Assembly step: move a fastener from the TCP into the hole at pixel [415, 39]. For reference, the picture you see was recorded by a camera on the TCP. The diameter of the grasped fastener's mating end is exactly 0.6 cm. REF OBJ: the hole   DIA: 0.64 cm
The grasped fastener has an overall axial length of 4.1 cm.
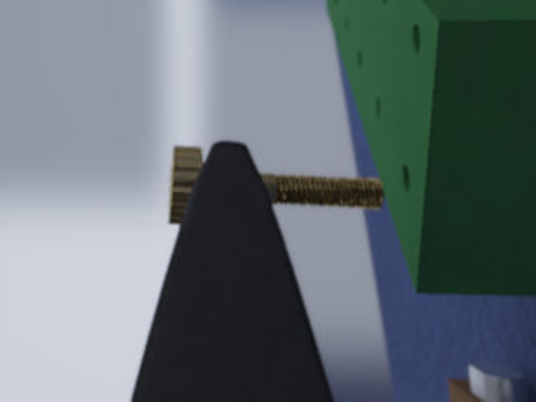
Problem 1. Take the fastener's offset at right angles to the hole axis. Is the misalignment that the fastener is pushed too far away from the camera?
No
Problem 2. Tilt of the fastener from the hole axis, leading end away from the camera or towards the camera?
Away
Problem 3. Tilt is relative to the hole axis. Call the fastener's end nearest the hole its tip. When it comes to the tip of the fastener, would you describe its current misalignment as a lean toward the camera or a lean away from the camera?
Away
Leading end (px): (378, 193)
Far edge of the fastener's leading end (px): (373, 191)
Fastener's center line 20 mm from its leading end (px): (278, 189)
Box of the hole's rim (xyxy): [412, 24, 419, 54]
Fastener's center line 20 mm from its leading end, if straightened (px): (276, 192)
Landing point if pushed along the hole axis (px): (435, 194)
